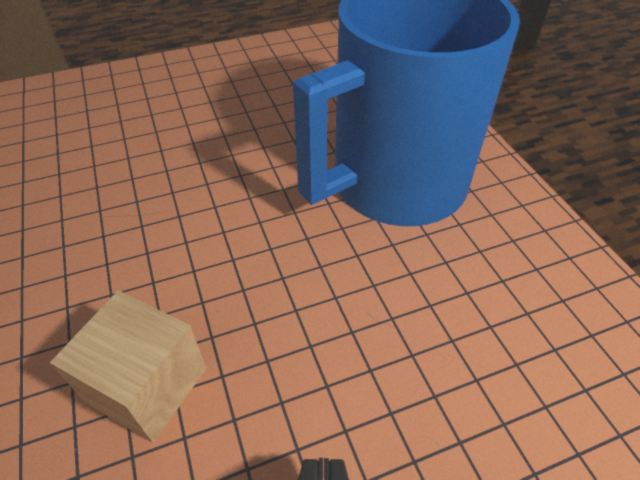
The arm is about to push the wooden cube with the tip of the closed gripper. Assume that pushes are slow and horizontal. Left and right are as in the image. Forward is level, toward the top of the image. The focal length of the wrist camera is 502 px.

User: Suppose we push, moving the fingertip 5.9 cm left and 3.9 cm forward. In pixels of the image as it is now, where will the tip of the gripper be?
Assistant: (167, 362)

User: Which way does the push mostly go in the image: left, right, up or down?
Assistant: left

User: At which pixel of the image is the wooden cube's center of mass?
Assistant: (135, 365)

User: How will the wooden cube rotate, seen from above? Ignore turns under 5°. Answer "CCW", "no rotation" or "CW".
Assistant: CCW

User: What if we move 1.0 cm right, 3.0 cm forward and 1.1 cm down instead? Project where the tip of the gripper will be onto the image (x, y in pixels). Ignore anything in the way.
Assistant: (348, 398)
